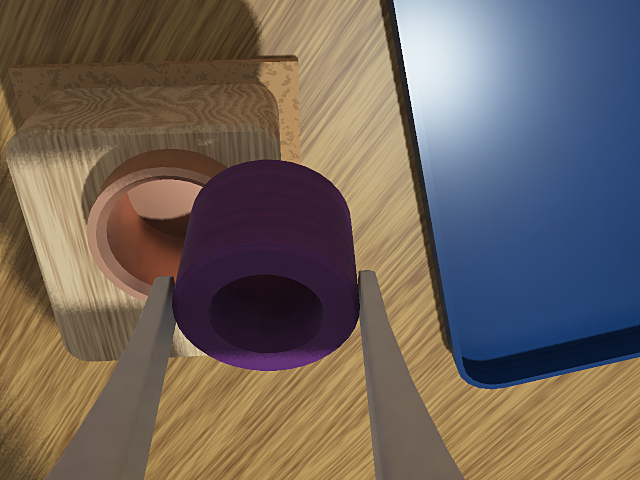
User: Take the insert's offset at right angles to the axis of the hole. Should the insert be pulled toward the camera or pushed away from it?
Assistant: pushed
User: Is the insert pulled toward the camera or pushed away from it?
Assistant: pulled
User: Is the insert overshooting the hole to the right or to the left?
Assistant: right
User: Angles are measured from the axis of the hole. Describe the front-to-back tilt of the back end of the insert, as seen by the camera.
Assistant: Leaning away from the camera
